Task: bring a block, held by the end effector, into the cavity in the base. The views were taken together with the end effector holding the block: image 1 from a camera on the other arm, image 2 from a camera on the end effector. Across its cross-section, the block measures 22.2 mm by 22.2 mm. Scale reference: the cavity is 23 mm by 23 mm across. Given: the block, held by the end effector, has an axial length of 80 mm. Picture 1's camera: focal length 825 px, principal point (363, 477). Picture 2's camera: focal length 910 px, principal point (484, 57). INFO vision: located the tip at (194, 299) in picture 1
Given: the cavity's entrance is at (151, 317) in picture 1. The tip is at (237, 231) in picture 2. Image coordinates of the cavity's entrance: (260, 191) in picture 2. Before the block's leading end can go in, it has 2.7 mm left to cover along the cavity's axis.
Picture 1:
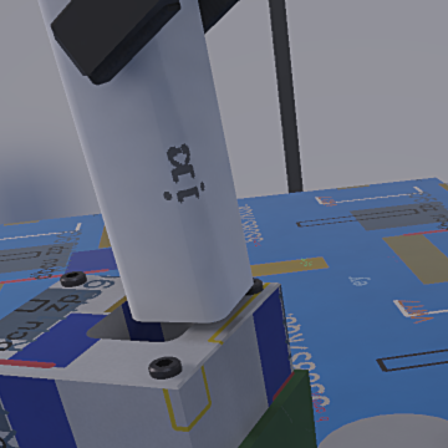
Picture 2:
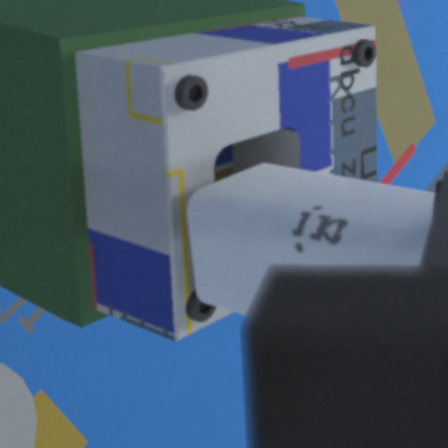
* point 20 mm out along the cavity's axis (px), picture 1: (129, 228)
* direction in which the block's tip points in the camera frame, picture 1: [0.11, 0.80, 0.60]
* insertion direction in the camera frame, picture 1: [0.08, 0.82, 0.57]
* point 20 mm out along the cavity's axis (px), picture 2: (336, 211)
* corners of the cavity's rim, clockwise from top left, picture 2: (212, 149), (299, 123), (302, 228), (218, 265)
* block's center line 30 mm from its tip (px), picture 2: (360, 259)
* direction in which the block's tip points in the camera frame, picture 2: [-0.85, -0.07, 0.52]
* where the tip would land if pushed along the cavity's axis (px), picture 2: (227, 228)
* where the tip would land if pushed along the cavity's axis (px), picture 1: (196, 310)

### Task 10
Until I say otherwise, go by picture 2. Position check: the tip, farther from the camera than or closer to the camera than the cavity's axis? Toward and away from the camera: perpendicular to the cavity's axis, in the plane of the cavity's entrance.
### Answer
closer

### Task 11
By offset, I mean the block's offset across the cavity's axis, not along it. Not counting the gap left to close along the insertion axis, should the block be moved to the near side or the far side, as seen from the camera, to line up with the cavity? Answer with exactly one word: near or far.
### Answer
far

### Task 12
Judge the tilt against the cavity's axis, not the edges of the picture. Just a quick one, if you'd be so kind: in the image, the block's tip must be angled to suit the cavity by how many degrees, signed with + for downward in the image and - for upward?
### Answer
-2°

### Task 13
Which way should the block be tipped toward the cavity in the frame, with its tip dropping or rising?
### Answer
rising

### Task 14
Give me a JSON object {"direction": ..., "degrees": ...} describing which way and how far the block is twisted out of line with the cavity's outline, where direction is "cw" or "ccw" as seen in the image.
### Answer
{"direction": "ccw", "degrees": 3}
